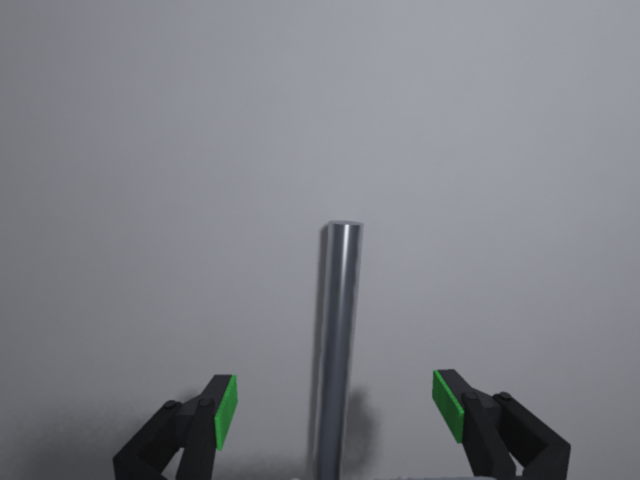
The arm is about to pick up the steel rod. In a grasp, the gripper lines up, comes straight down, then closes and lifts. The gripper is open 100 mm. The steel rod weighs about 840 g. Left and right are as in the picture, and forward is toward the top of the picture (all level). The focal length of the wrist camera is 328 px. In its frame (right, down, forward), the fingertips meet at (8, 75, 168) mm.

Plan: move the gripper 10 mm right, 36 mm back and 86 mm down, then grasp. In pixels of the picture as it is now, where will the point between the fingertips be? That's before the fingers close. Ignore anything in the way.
(340, 360)

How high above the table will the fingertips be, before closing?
9 mm

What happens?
It's held firmly, and lifts cleanly.

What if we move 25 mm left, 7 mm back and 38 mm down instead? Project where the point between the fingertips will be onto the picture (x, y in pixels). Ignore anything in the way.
(292, 359)

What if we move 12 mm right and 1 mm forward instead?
(358, 384)

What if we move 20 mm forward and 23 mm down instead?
(333, 329)

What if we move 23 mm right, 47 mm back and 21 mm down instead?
(370, 433)

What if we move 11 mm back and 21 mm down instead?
(332, 380)

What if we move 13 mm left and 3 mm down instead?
(309, 382)

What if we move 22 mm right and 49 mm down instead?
(364, 339)
